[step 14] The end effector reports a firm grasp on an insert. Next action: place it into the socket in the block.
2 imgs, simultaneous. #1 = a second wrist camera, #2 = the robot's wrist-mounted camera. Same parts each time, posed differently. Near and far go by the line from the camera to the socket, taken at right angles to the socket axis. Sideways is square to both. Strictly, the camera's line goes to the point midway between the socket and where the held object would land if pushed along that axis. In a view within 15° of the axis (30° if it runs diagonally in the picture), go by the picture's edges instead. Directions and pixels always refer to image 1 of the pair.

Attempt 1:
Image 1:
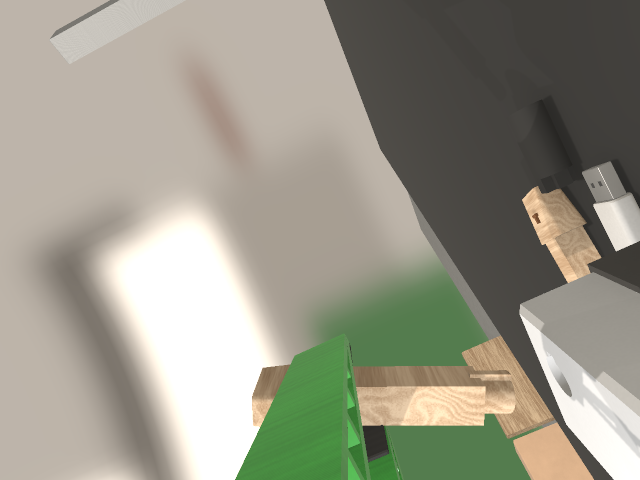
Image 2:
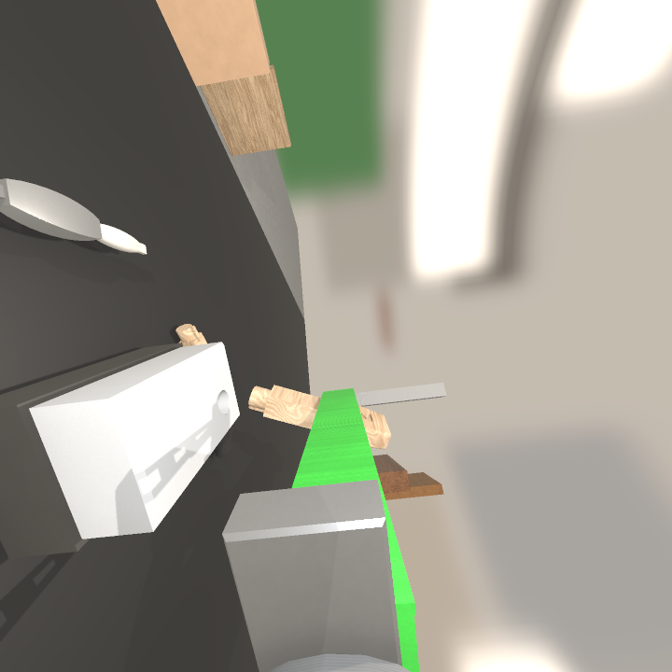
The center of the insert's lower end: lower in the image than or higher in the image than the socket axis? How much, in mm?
Higher, 1 mm
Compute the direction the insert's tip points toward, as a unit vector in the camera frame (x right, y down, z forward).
[1.00, -0.02, -0.04]

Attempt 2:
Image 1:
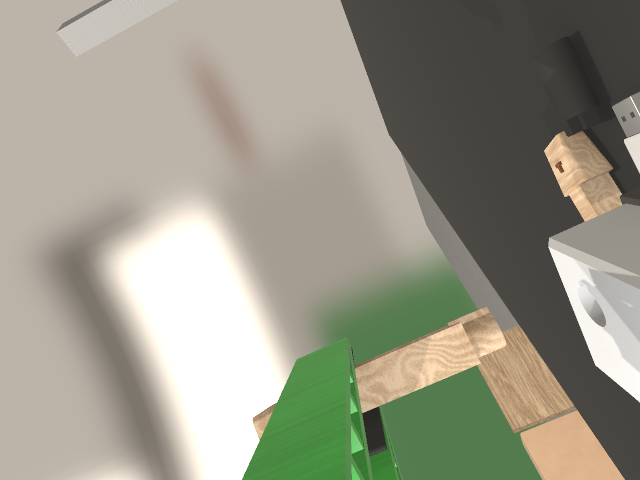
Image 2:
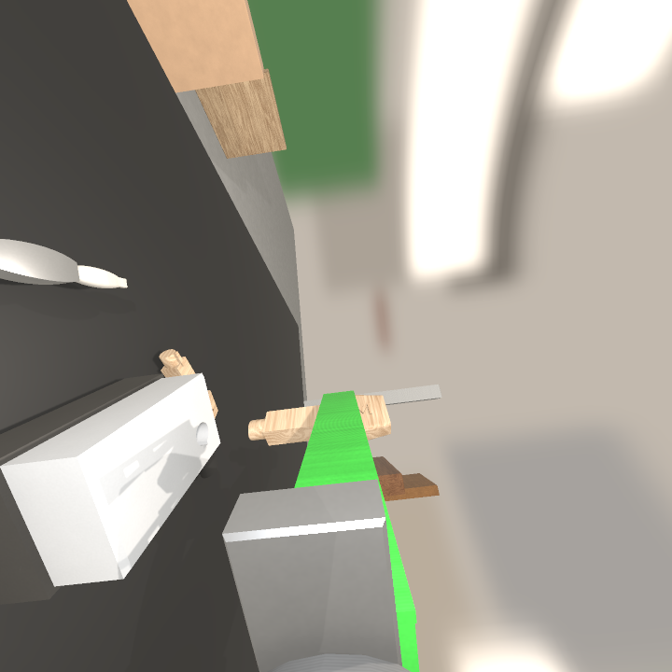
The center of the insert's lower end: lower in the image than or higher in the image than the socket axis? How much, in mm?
Higher, 5 mm
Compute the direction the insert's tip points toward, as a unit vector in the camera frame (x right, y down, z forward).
[0.90, -0.42, -0.11]

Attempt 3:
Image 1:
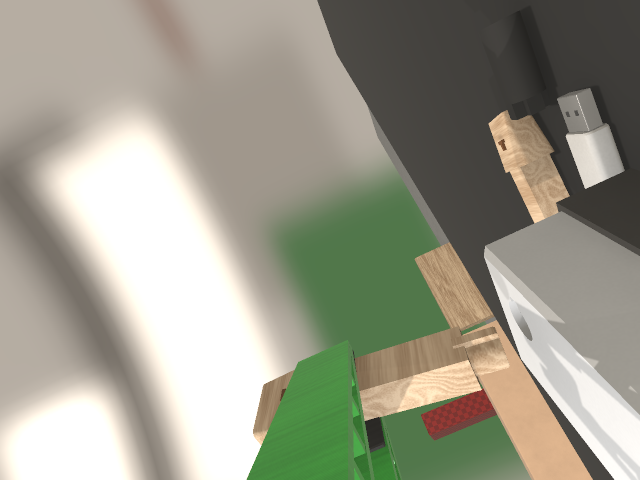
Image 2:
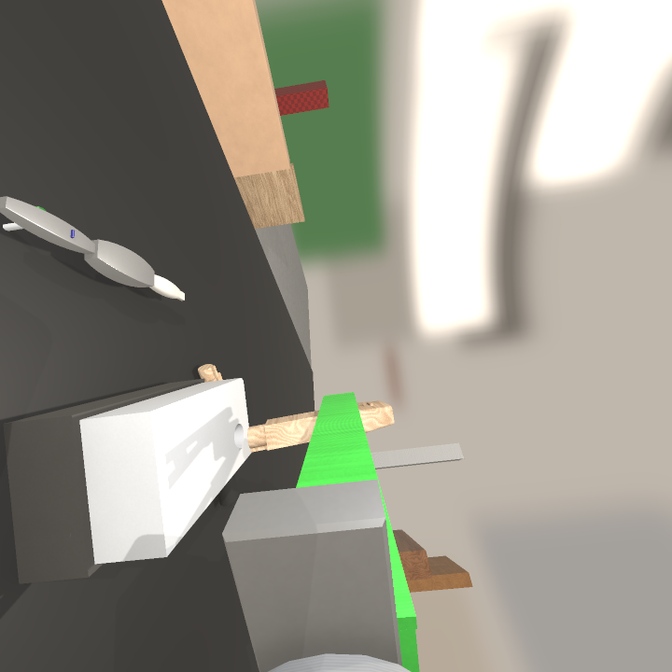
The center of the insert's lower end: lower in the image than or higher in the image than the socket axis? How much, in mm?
Lower, 5 mm
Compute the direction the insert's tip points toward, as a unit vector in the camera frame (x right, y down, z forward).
[0.89, -0.35, -0.28]

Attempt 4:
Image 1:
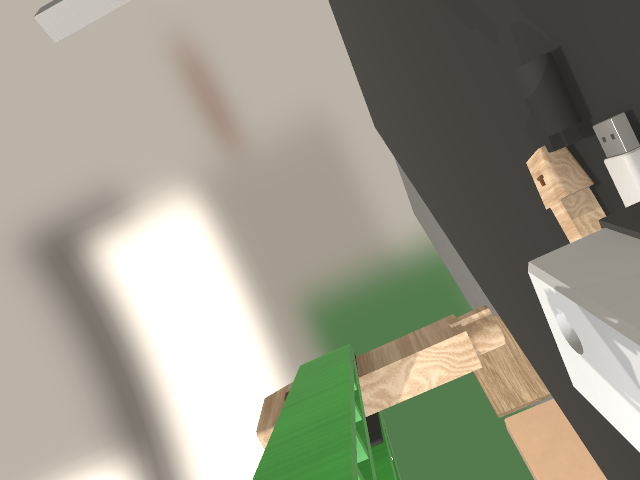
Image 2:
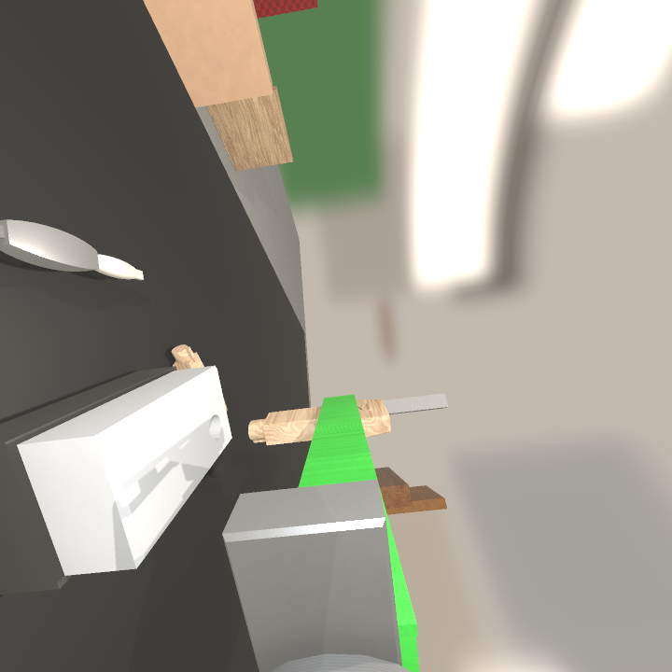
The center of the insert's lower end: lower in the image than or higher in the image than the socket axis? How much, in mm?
Higher, 10 mm
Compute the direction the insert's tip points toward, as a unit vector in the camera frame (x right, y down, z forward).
[0.90, -0.43, -0.10]

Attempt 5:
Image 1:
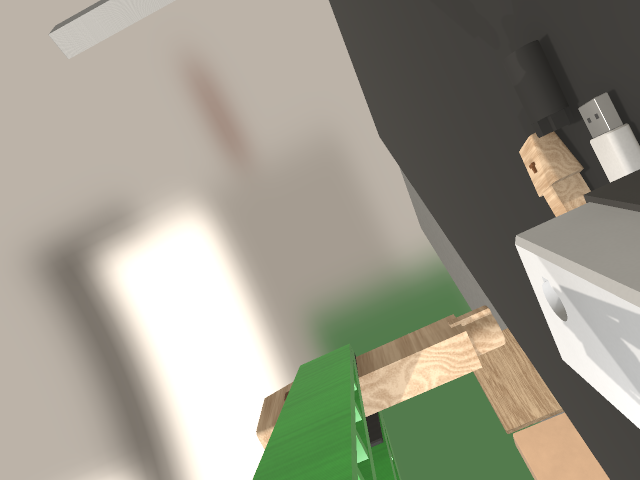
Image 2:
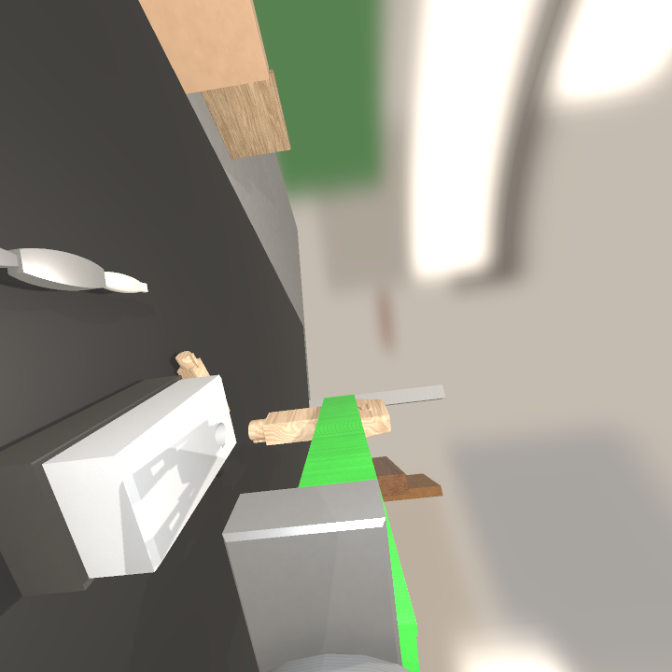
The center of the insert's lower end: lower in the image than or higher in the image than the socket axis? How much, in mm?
0 mm
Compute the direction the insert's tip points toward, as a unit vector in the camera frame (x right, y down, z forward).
[0.90, -0.43, -0.10]
